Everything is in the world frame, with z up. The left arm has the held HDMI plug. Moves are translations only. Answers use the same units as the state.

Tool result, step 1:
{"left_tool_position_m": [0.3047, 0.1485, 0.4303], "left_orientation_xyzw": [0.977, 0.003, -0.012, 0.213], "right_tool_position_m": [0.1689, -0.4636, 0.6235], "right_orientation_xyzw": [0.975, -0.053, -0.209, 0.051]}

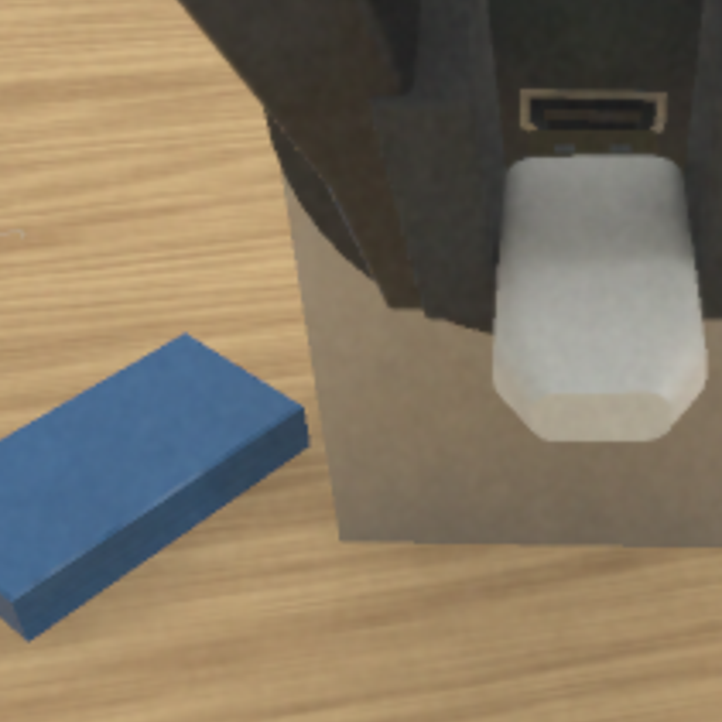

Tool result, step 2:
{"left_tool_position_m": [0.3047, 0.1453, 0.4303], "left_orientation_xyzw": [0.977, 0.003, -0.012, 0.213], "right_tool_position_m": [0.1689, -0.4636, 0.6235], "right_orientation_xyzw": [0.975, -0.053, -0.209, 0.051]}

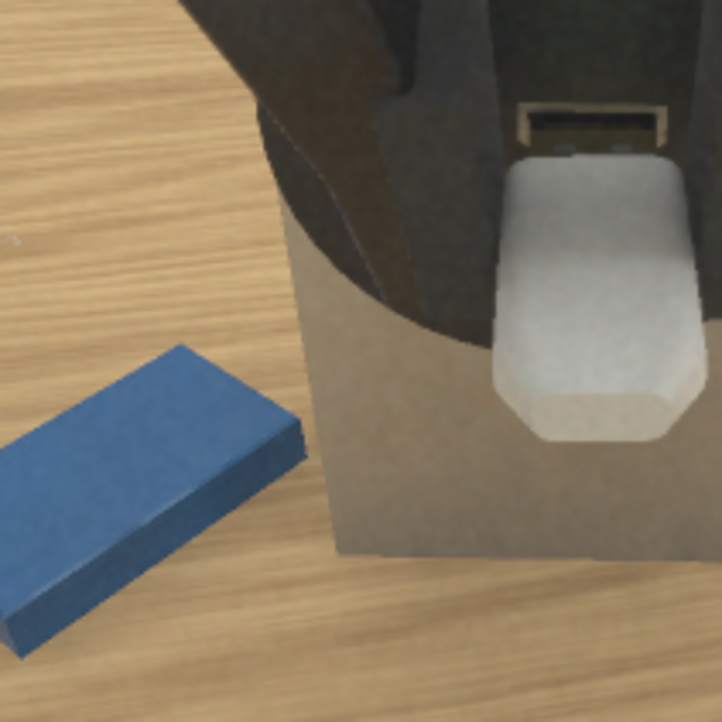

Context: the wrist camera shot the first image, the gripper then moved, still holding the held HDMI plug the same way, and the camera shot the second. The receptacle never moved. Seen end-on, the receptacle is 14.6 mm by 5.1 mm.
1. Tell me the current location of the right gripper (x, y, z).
[0.1689, -0.4636, 0.6235]
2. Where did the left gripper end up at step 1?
[0.3047, 0.1485, 0.4303]
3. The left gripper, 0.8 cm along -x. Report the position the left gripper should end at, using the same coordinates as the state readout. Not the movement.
[0.2967, 0.1453, 0.4303]
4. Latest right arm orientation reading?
[0.975, -0.053, -0.209, 0.051]
